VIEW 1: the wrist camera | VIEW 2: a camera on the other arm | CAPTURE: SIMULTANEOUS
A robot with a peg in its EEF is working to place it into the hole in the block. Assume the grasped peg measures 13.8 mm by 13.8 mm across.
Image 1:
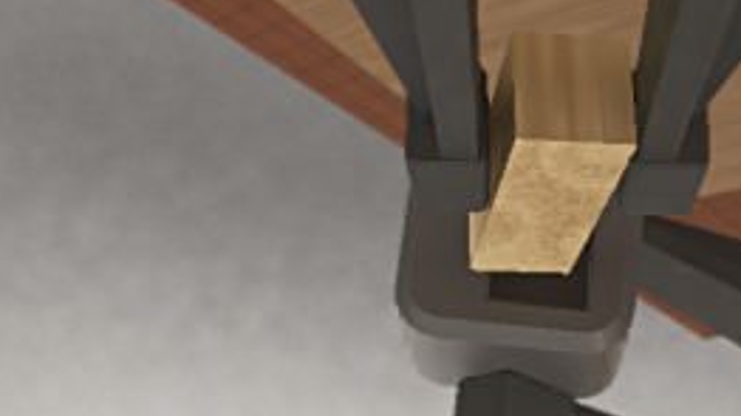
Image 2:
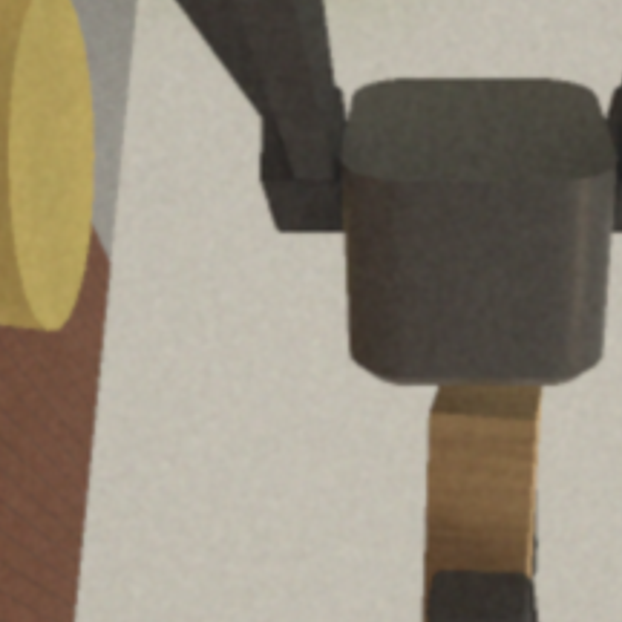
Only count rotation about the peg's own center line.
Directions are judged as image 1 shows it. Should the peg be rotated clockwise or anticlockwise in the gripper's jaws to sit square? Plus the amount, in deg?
Clockwise, 3 deg
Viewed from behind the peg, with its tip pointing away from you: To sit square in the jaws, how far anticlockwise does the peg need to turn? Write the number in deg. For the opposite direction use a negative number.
-3
